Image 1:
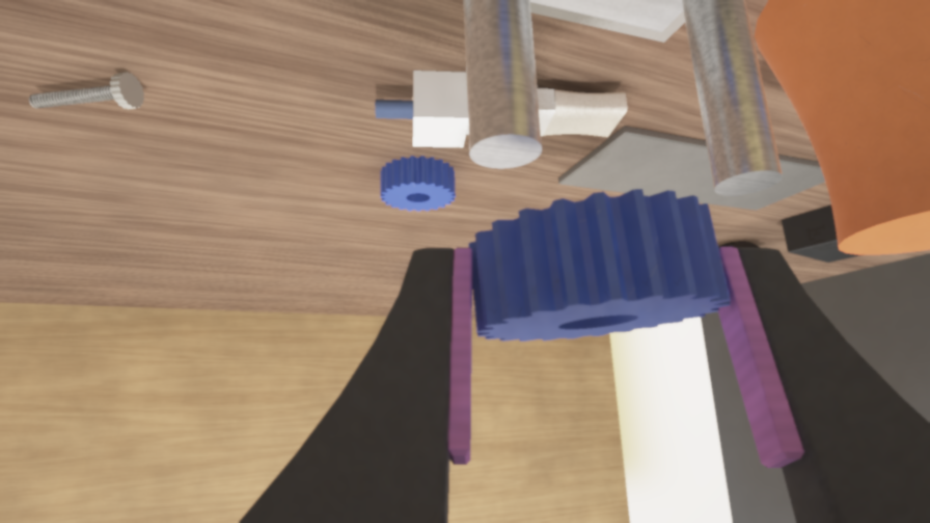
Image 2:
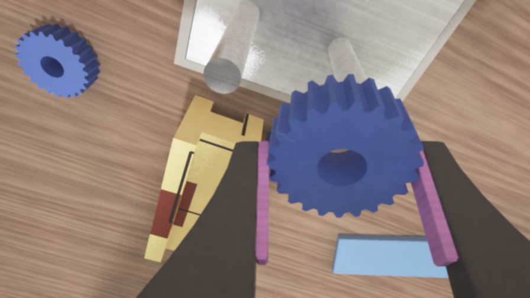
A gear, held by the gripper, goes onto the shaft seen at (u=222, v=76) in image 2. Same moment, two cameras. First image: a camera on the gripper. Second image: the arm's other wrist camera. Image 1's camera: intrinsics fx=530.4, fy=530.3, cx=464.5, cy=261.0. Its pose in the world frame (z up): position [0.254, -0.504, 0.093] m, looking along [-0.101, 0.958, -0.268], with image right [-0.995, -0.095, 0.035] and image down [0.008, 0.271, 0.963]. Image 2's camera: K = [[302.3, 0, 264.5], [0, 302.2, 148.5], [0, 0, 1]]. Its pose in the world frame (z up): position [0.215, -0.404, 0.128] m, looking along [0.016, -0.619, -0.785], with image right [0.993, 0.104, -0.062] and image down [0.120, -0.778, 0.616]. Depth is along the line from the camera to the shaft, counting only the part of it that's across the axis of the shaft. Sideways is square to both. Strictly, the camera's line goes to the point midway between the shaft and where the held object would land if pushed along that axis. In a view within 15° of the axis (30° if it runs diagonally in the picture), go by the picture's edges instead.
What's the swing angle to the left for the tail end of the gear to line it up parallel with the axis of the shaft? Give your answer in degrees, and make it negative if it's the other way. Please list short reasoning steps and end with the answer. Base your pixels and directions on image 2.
Leading end at (337, 135)
10 mm back along its center line: (341, 165)
If it were straight, that would be at (344, 165)
The difference has a component of 2.8 px to the left
At about 5.07 px/mm, that's 2.8 / 5.07 = 0.6 mm
Its tail end leans asin(0.6 / 10) = 3° that way, so its leading end points to the right
Answer: -3
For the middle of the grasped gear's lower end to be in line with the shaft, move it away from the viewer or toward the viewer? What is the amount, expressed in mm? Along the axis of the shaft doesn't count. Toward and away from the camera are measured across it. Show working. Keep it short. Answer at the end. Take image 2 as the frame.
Image 2: leading end at (337, 135), shaft at (222, 76)
Image 1: leading end at (584, 236), shaft at (747, 183)
Let g be the gap along the axis, d the offset away from image 2's camera, and s the offset to the right in image 2
s ≈ 27.4 mm
In image 2 it looks 1.6 mm out along the axis: 0.46 g + 0.81 d - 0.36 s = 1.6
In image 1 it looks 2.3 mm out along the axis: 0.94 g - 0.29 d - 0.18 s = 2.3
Solving: g = 10.3 mm, d = 8.3 mm
Answer: toward, 8.3 mm
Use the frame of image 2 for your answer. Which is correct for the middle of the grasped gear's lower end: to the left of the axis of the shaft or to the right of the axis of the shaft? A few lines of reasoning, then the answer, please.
Leading end at (337, 135), shaft at (222, 76)
Gap along the axis ≈ 10.2 mm
Pushed straight on, it lands at (332, 112)
Its miss has a component of 111.9 px to the right
Scale that way ≈ 4.09 px/mm
Offset = 111.9 / 4.09 = 27.4 mm
Answer: right
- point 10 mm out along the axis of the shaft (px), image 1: (759, 247)
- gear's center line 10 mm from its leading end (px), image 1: (596, 314)
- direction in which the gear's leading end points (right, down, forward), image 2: [0.12, -0.62, 0.78]
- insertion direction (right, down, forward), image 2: [0.06, -0.62, 0.78]
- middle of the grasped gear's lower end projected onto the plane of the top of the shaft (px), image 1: (576, 163)
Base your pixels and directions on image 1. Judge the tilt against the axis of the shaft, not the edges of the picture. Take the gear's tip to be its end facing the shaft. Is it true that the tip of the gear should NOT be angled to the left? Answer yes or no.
yes
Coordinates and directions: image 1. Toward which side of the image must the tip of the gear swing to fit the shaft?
Right
